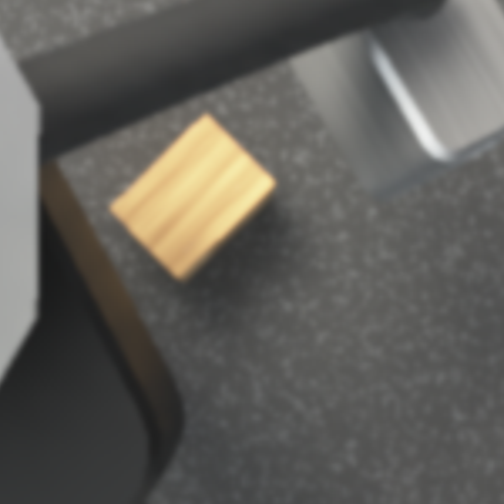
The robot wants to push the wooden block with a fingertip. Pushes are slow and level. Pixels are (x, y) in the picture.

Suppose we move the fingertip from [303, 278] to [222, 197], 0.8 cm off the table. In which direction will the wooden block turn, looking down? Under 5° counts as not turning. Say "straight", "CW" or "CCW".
CCW
